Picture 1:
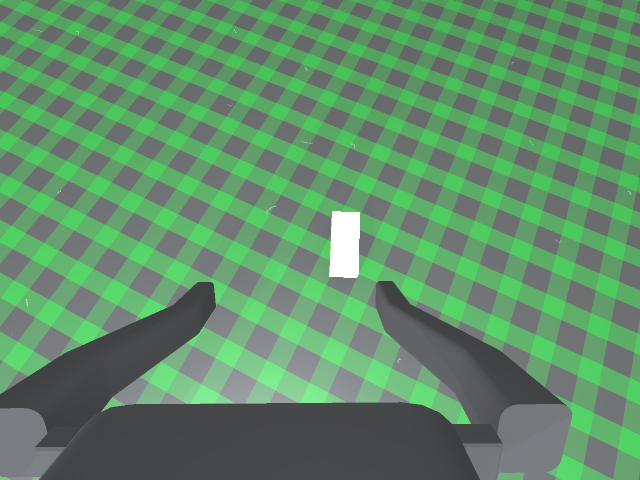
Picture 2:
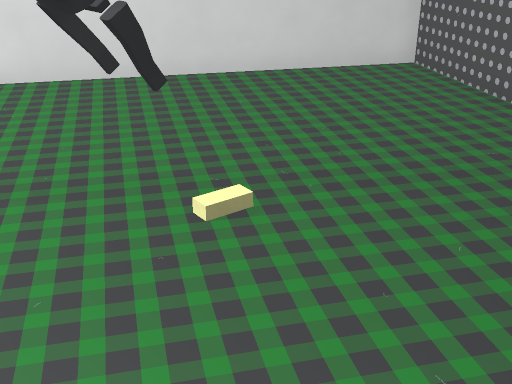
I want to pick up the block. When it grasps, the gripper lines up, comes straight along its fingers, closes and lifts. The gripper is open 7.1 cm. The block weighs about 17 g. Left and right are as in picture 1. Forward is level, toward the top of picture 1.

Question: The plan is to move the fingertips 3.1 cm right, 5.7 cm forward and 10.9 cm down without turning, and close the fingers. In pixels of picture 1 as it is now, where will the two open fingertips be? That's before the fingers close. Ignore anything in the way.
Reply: (300, 247) and (388, 247)

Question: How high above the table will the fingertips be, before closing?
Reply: 2.3 cm

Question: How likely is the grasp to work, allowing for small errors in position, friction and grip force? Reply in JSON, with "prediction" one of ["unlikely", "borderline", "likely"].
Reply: {"prediction": "unlikely"}
